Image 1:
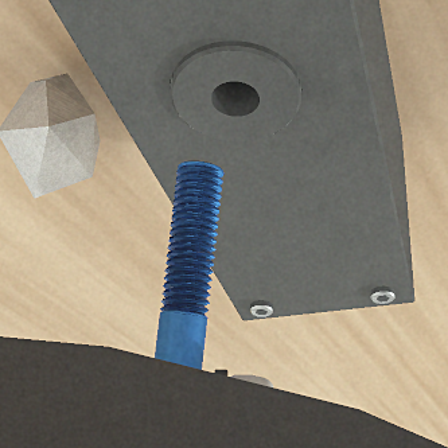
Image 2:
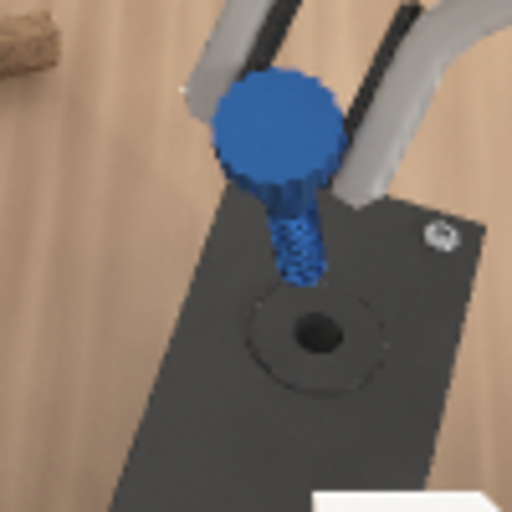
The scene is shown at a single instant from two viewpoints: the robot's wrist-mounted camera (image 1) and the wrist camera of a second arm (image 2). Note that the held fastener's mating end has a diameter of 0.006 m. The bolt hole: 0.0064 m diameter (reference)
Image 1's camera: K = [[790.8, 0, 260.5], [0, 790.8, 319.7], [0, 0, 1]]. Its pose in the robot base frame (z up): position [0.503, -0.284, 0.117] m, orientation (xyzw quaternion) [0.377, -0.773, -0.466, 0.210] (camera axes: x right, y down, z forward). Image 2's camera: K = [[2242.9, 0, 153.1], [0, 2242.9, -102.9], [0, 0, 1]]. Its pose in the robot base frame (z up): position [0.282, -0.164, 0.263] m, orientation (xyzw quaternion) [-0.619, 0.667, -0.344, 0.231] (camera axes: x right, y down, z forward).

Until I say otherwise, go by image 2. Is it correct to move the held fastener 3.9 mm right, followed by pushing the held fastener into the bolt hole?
No. Swing the held fastener's rear end 10 degrees right and 18 degrees away from the camera, pivoting on its tip. Then make that move, and slide it straight in.
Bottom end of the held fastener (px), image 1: (200, 168)
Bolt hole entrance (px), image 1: (235, 99)
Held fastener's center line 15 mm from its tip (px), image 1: (187, 286)
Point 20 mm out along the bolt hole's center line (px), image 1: (228, 225)
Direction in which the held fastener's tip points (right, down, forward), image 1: [0.10, -0.98, 0.15]
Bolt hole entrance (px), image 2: (317, 333)
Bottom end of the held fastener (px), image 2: (301, 265)
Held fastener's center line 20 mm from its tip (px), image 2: (288, 190)
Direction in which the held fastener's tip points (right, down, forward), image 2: [0.13, 0.56, 0.82]
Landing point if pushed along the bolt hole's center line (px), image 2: (287, 321)
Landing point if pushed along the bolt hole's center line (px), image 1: (206, 102)
